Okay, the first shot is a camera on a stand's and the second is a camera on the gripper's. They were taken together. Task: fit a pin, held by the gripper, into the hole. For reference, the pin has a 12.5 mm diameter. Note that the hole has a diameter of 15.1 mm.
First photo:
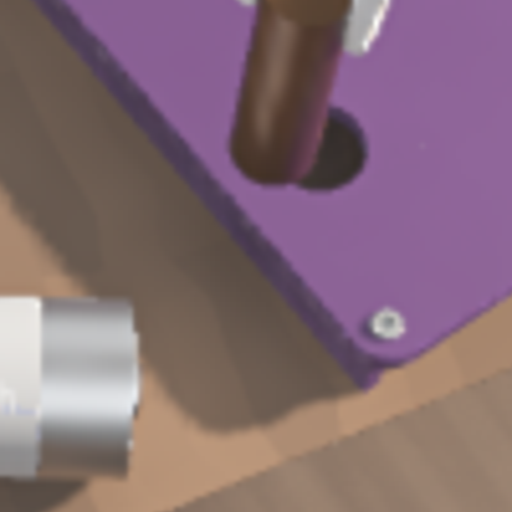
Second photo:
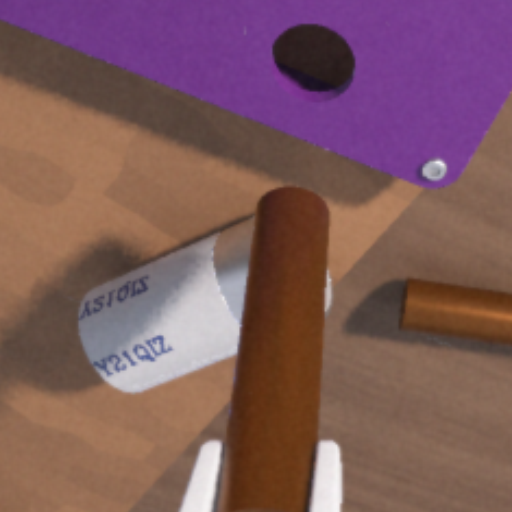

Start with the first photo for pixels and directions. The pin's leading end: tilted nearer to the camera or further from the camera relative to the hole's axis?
further
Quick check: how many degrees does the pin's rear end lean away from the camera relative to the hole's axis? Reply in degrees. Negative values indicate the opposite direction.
-7
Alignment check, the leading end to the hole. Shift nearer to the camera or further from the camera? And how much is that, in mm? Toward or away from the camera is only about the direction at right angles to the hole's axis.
14 mm further
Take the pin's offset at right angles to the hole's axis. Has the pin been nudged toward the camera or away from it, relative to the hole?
Toward it
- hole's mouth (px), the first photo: x=317, y=146
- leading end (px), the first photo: x=272, y=146
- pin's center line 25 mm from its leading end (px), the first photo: x=287, y=80
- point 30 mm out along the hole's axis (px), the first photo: x=340, y=48
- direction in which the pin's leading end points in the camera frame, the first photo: [0.01, 0.38, 0.93]
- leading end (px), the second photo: x=292, y=214
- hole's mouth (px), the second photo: x=312, y=64
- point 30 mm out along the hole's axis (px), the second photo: x=293, y=159
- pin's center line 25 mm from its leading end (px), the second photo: x=282, y=327
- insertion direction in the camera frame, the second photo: [0.00, -0.69, 0.73]
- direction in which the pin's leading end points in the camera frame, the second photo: [-0.04, -0.76, 0.65]
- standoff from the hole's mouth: 23 mm
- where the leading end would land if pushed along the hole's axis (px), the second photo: x=307, y=139
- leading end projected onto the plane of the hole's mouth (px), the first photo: x=256, y=220
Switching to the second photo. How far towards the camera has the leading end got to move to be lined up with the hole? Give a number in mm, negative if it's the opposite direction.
15
